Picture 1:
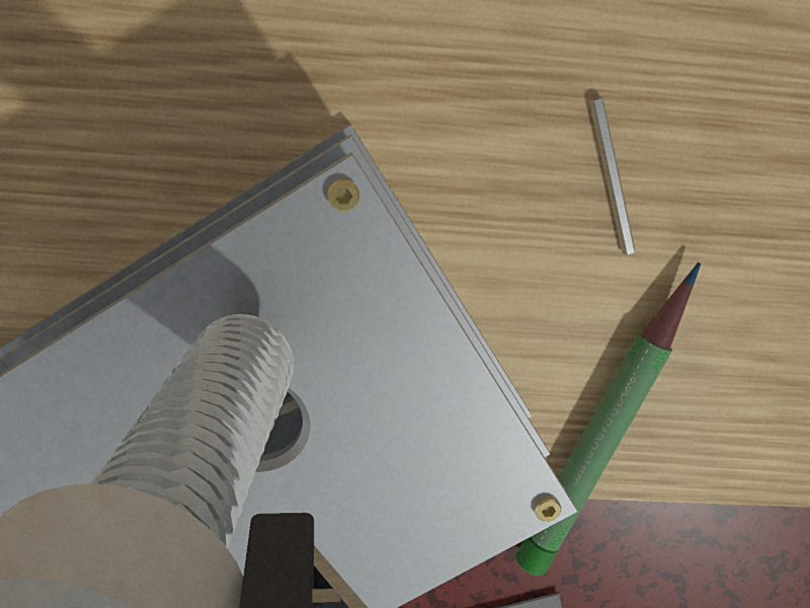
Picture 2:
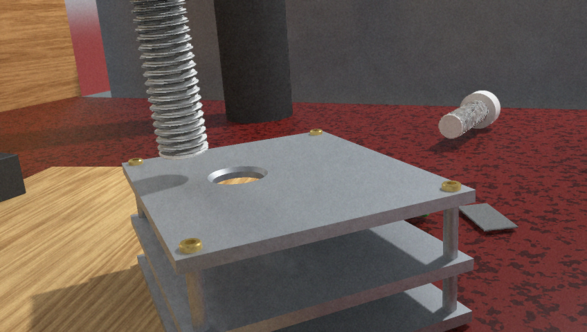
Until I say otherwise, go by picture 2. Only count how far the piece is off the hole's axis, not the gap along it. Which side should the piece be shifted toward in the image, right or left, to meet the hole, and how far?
Right, 19.7 mm
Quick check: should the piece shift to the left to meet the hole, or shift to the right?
It should shift to the right.
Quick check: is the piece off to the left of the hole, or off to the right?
It's off to the left.
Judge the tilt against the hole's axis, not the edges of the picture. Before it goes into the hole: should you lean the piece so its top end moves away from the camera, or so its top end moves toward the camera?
away
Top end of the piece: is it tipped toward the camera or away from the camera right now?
toward
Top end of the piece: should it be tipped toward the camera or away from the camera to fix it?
away
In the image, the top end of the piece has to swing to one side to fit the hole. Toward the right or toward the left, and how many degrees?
Toward the right, 2.2°
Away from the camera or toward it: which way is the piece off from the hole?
away
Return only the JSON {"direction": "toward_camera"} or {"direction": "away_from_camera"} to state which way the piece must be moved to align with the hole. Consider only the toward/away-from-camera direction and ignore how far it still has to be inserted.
{"direction": "toward_camera"}
